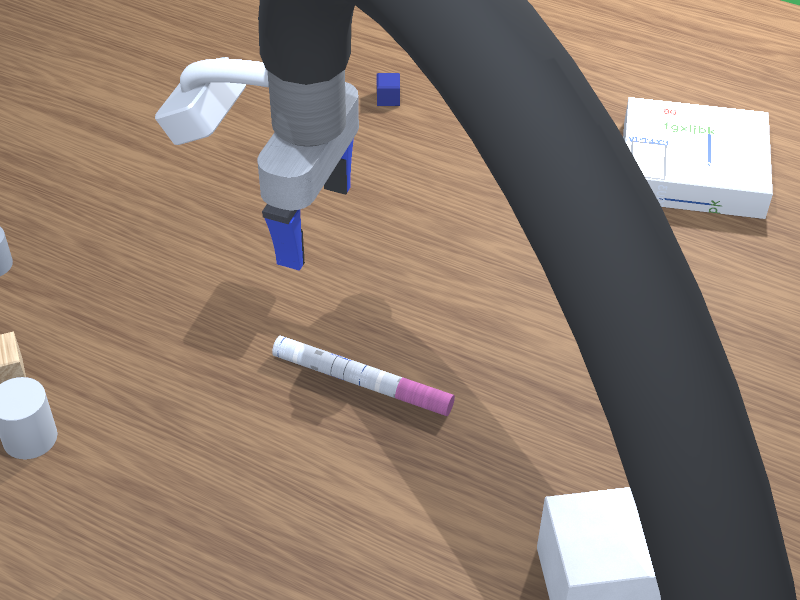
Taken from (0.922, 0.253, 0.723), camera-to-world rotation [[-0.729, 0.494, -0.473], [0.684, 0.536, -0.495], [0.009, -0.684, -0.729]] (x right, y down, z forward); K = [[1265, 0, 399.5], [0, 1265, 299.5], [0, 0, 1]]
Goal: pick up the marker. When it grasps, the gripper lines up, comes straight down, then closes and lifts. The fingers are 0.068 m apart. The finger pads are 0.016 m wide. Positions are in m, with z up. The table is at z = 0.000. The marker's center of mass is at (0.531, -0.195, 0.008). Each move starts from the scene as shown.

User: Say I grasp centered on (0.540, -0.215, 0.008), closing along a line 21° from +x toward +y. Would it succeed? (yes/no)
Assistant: yes

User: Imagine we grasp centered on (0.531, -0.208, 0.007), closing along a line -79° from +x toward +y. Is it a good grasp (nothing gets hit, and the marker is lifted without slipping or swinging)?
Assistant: No.

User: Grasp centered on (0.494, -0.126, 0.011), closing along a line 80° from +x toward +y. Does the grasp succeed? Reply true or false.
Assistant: false

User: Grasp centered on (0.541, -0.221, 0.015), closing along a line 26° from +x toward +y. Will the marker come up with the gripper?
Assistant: No.

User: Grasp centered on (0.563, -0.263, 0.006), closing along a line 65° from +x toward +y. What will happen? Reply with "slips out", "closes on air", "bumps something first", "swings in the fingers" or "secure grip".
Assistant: slips out

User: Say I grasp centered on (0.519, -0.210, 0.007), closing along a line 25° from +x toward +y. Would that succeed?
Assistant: Yes.

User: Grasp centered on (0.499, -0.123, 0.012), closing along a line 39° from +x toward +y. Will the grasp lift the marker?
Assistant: No.

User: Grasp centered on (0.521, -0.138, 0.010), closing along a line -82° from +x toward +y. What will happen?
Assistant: A finger hits the marker on the way in.
